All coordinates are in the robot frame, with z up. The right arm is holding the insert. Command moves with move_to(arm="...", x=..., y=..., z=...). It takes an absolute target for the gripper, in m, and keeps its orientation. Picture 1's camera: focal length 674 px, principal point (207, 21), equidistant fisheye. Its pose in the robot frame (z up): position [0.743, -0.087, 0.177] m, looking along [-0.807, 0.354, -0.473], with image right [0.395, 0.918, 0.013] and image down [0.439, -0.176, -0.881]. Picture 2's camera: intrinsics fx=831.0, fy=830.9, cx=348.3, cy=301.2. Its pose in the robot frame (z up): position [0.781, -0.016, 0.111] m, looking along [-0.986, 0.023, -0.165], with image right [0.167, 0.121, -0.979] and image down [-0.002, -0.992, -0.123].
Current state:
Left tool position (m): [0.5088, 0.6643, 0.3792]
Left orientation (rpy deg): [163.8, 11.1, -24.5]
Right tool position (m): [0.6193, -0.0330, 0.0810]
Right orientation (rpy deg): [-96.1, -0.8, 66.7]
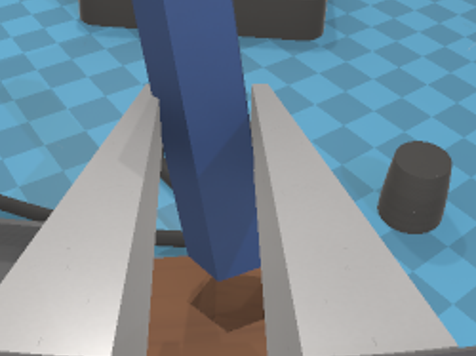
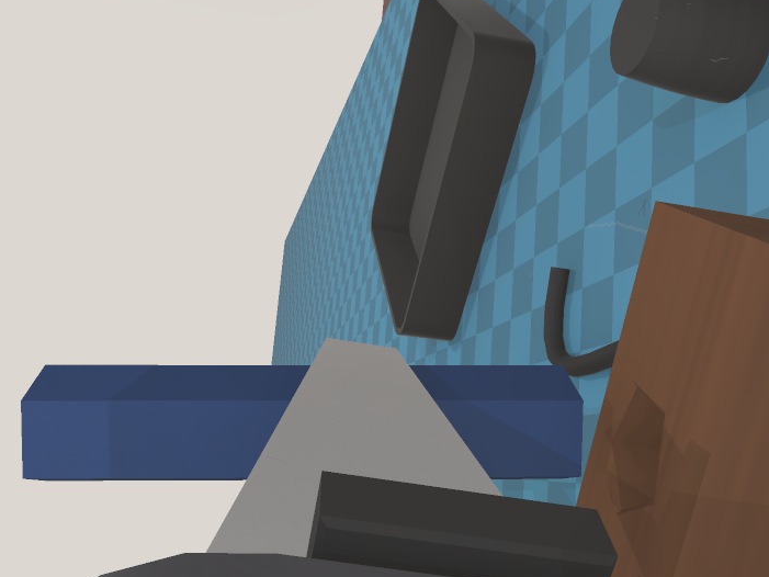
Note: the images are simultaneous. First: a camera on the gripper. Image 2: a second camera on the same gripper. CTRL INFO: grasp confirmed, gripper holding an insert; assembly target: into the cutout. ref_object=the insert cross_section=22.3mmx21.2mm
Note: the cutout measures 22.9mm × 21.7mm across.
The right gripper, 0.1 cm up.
move_to(arm="right", x=0.6193, y=-0.0330, z=0.0820)
